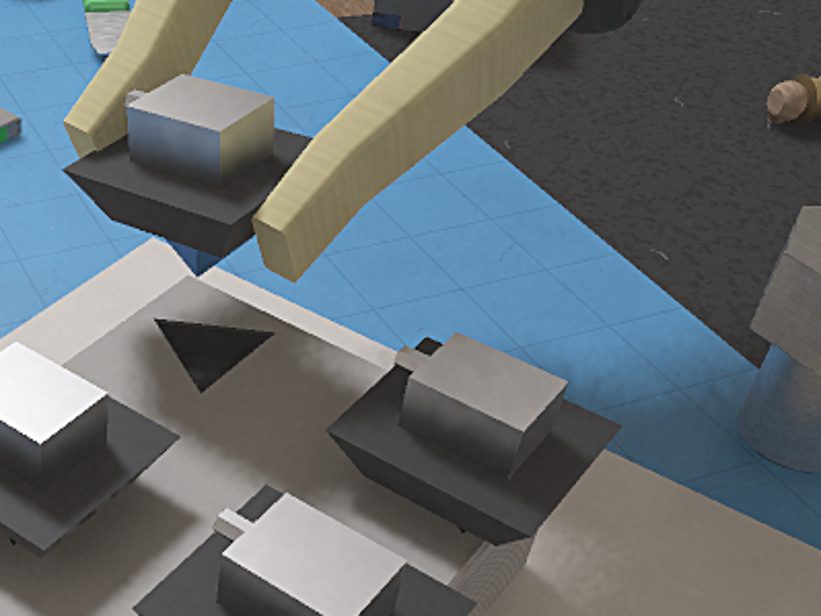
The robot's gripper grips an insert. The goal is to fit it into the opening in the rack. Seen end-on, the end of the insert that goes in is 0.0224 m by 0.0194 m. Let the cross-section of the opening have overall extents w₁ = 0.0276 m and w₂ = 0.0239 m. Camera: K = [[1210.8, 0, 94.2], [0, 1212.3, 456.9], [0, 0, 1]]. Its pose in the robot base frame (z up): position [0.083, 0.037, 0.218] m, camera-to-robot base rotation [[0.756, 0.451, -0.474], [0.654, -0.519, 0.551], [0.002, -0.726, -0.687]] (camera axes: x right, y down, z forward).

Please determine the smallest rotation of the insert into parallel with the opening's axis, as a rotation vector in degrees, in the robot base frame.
[0, 6, 0]

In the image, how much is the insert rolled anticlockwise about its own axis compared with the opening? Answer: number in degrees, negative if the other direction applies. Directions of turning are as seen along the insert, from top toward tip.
0

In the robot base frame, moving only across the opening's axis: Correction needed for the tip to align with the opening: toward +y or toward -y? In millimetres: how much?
4 mm -y

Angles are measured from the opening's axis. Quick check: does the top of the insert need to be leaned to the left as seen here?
No.

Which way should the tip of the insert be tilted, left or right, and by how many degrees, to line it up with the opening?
Left, 5 degrees

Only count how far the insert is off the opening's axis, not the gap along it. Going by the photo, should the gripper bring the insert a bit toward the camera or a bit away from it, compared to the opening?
A bit toward the camera, 7 mm.

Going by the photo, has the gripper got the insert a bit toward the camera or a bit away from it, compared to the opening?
A bit away from the camera, 7 mm.

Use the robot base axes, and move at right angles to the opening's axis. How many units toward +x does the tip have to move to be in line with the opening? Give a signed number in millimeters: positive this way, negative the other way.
7

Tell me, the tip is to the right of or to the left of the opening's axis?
left

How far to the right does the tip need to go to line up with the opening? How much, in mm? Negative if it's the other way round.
3

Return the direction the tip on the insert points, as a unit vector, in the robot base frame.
[0.11, 0.00, -0.99]

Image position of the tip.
(204, 249)

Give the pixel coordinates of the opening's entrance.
(210, 347)

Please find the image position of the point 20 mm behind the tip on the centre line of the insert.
(201, 168)

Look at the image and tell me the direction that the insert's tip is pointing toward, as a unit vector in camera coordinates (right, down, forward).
[0.08, 0.77, 0.63]

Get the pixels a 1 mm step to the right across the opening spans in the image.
4.3

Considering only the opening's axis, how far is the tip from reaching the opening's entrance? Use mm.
22 mm

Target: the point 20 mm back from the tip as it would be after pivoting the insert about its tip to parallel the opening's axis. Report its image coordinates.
(210, 171)

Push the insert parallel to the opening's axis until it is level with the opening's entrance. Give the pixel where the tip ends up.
(198, 327)
